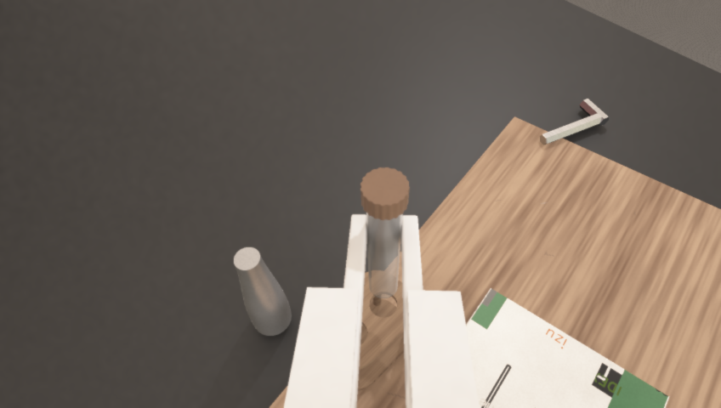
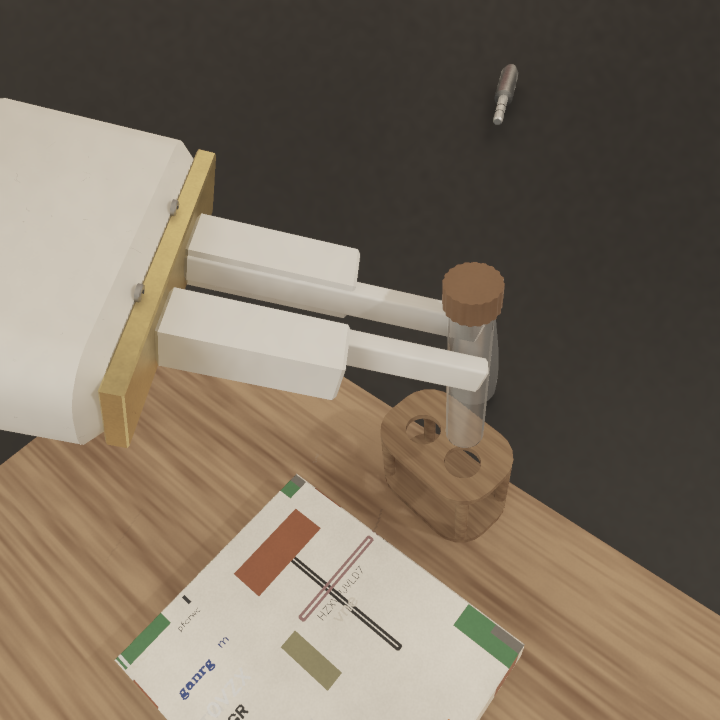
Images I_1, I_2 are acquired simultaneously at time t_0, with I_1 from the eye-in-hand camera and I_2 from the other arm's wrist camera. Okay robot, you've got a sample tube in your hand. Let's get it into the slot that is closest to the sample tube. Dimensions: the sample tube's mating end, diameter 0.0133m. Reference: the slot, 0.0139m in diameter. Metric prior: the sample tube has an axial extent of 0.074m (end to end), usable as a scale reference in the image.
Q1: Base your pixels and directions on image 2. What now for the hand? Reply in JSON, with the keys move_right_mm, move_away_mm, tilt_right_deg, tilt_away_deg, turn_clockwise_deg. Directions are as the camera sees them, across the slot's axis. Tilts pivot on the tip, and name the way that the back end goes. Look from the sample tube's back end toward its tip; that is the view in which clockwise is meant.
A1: {"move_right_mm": 0.0, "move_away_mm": -0.2, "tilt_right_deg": 0, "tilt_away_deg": 0, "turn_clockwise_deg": 0}
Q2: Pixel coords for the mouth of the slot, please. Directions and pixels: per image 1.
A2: [383, 304]
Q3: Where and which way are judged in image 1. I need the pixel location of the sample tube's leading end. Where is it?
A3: [383, 286]
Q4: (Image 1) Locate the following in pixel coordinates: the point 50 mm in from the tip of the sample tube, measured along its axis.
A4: [384, 225]
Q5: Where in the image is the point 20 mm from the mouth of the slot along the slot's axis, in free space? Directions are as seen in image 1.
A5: [383, 285]
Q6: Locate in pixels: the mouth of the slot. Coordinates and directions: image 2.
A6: [462, 461]
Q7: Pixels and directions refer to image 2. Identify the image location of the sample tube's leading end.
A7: [464, 433]
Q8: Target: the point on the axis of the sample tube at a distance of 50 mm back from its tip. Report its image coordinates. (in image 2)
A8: [469, 341]
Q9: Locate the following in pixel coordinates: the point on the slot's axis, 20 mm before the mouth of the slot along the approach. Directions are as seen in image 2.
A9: [464, 433]
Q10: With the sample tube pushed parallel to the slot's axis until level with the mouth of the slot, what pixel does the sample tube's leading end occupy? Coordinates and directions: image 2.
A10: [462, 461]
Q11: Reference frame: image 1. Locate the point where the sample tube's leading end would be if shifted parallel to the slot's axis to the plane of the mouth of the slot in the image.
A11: [382, 304]
